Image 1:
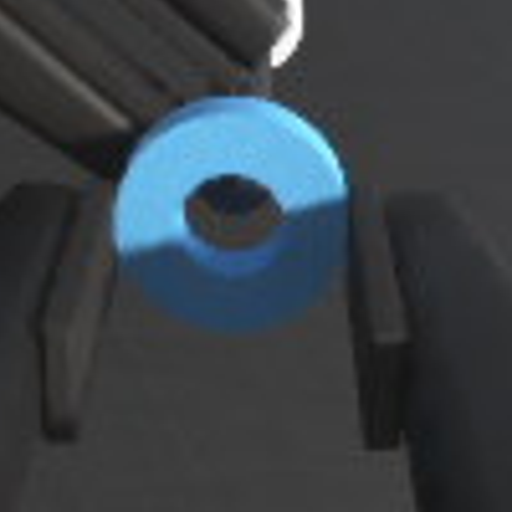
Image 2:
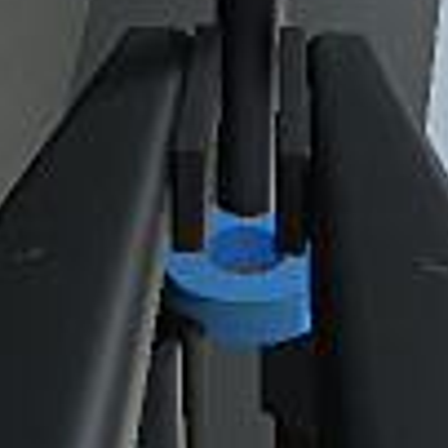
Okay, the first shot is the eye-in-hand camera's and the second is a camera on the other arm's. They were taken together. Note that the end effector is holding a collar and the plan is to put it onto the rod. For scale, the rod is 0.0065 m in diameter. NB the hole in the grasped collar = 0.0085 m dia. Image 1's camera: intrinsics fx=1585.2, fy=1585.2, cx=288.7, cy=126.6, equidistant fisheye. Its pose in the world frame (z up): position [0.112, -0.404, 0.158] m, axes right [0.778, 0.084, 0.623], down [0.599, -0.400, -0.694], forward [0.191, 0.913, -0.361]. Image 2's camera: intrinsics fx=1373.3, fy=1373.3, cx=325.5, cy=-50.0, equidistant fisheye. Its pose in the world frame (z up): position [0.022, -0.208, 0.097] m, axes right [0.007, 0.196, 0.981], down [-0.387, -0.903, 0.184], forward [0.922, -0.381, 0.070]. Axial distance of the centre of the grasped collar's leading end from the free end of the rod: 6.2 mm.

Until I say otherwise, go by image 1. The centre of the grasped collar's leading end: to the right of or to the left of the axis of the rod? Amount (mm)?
0.0 mm
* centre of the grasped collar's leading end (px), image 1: x=232, y=203
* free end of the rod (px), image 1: x=234, y=179
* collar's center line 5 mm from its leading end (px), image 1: x=231, y=225
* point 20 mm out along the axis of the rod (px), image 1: x=228, y=266
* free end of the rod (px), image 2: x=246, y=198
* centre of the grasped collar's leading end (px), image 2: x=246, y=249
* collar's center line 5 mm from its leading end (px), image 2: x=245, y=288
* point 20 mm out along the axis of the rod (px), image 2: x=244, y=353
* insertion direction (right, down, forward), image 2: [0.04, -0.92, -0.39]
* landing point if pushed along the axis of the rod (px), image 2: x=246, y=198
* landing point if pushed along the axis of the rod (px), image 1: x=234, y=179
